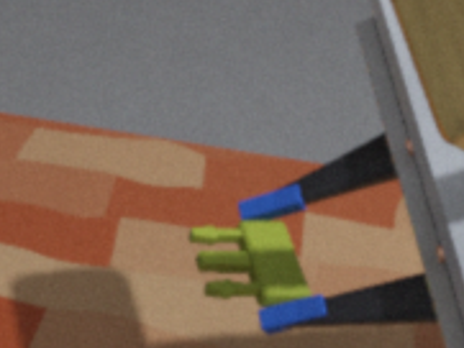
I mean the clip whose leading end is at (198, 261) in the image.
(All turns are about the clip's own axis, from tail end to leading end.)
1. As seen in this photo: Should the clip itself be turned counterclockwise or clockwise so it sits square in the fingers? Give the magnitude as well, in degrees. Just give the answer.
clockwise, 15°
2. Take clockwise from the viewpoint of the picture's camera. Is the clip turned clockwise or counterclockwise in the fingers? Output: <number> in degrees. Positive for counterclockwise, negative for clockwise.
15
